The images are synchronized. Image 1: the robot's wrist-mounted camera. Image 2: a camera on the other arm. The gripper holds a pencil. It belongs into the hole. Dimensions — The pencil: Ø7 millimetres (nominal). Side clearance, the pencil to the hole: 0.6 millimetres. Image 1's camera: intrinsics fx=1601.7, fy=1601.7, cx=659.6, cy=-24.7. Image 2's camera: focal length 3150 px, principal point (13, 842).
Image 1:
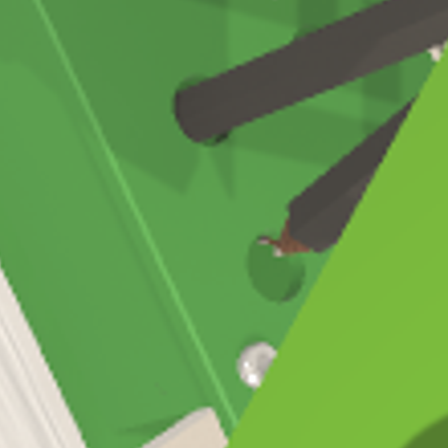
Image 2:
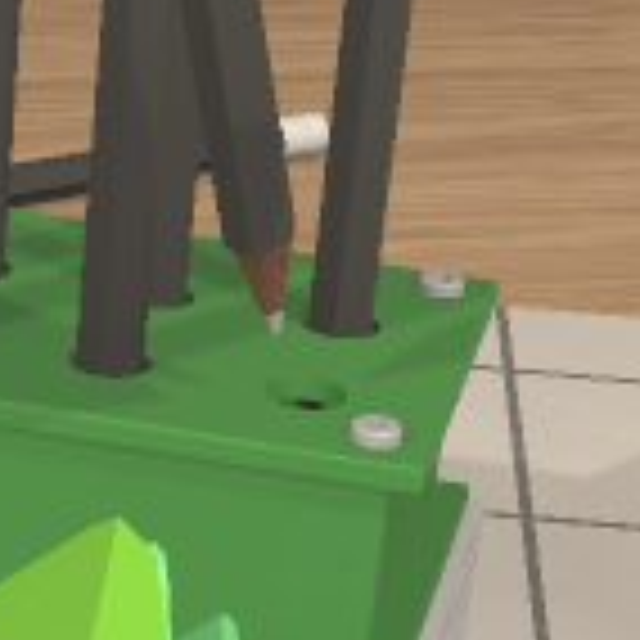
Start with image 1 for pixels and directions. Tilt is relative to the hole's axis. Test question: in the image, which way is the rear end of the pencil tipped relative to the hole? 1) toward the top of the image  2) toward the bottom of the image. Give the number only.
1
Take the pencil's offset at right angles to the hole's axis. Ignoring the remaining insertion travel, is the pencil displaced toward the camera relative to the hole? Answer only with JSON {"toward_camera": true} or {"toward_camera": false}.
{"toward_camera": true}
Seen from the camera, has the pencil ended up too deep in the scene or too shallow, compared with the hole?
Too shallow
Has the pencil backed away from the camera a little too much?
No
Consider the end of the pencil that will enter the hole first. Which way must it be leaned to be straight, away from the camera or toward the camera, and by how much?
Toward the camera, 13°
